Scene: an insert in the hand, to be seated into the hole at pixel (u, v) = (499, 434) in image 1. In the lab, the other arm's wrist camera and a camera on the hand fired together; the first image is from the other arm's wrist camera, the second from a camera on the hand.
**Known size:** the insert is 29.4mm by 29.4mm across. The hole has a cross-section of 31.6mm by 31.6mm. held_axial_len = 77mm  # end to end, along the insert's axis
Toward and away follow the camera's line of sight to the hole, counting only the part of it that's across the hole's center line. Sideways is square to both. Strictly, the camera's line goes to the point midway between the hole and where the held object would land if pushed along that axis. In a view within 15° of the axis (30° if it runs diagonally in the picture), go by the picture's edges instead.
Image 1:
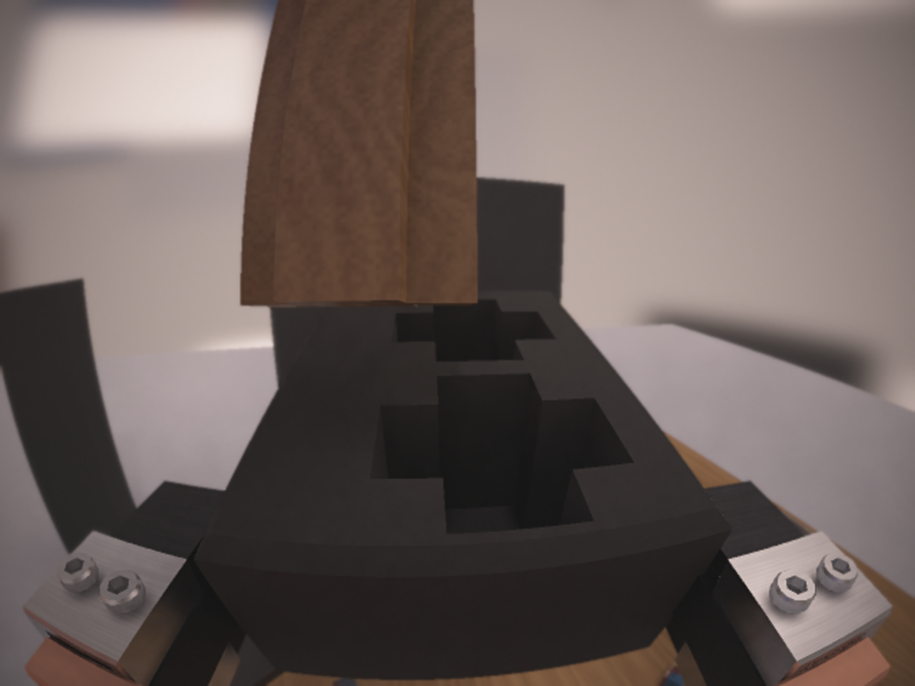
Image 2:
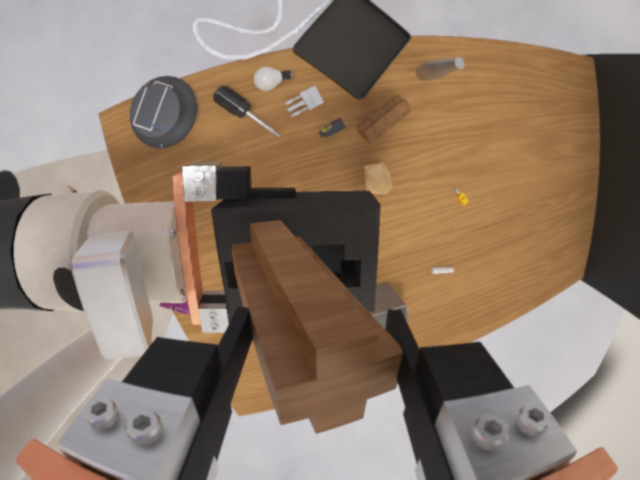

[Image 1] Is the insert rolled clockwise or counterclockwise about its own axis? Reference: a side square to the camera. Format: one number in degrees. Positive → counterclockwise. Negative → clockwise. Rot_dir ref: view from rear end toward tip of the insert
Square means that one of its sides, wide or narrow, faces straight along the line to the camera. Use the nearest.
-11
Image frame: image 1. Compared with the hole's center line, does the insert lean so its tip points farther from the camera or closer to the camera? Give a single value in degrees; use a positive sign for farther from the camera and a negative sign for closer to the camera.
-21
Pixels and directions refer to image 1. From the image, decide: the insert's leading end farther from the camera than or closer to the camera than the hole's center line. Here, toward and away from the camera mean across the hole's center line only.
Farther
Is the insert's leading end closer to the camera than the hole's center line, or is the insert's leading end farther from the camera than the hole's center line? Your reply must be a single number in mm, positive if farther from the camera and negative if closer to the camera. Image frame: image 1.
10.0
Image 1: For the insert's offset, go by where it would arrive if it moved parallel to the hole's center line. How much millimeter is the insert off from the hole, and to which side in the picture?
17.5 mm to the left
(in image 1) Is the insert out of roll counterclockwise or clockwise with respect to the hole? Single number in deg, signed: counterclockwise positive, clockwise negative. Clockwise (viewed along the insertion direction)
-2
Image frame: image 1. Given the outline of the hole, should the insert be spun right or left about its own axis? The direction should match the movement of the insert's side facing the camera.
Right
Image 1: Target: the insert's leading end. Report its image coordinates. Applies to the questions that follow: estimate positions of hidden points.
(362, 304)
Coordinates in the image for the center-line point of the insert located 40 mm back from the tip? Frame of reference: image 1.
(374, 46)
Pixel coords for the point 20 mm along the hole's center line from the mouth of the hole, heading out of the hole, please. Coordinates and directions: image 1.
(510, 283)
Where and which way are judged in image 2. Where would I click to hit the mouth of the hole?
(255, 275)
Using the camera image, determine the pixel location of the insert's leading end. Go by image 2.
(267, 254)
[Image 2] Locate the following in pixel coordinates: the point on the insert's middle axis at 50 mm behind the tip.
(304, 322)
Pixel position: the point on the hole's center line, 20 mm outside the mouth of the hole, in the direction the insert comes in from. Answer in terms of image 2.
(247, 296)
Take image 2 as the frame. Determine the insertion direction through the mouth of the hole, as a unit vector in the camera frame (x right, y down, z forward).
[0.00, -0.36, 0.93]
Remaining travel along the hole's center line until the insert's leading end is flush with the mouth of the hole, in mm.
14.3 mm
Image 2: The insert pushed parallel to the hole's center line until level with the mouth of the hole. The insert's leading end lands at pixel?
(272, 242)
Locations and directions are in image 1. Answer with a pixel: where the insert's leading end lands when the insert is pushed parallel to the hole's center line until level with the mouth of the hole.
(370, 396)
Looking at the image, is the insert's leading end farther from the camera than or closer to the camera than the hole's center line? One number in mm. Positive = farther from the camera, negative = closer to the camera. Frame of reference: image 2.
-20.1
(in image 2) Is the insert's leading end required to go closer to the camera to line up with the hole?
No
